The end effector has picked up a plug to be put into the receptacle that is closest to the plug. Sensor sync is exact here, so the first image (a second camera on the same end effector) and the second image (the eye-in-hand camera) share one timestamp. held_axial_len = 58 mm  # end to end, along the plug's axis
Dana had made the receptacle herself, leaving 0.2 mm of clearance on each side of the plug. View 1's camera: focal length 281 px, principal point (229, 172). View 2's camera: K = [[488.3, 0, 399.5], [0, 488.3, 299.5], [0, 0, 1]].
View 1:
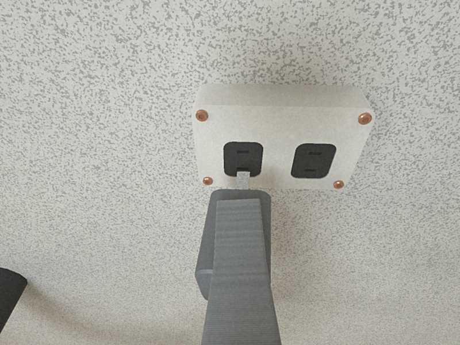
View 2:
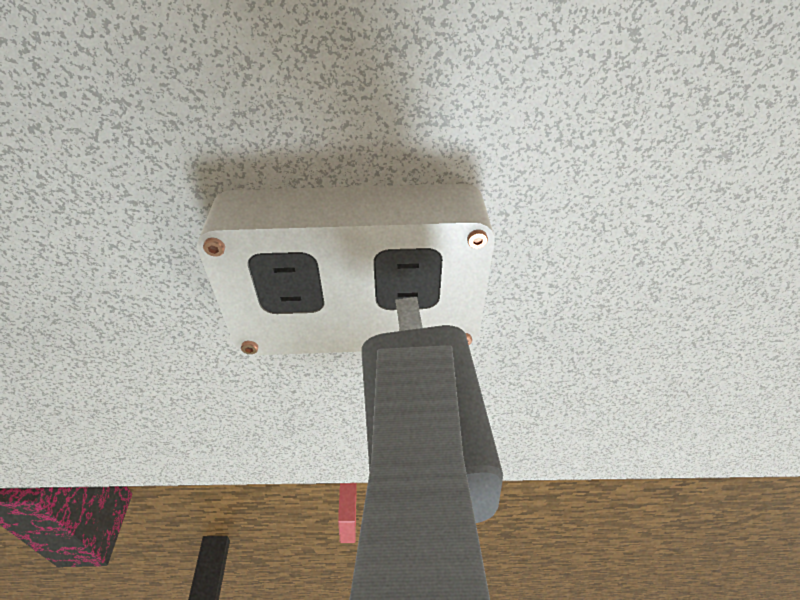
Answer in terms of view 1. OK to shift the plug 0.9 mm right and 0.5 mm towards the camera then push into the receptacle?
No. That move goes the wrong way. Swing the plug's back end 4° right, pivoting on its leading end. Roll it 4° clockwise, as seen from its back end. Move the plug 0.9 mm left and 0.5 mm towards the camera. Then slide it straight in.
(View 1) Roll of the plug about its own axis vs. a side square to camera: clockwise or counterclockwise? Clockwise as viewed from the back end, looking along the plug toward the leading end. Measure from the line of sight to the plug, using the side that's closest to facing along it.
counterclockwise
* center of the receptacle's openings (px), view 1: (242, 160)
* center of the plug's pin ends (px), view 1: (244, 180)
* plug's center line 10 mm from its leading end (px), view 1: (242, 195)
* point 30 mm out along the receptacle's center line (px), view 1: (242, 202)
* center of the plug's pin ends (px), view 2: (407, 313)
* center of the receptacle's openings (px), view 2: (407, 280)
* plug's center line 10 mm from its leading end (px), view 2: (411, 339)
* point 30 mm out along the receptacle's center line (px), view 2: (413, 354)
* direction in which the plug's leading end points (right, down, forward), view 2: [-0.11, -0.70, 0.70]
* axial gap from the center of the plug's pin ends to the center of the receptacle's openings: 15.0 mm
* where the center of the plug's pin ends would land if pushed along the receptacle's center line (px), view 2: (405, 279)
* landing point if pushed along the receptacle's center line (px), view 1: (244, 161)
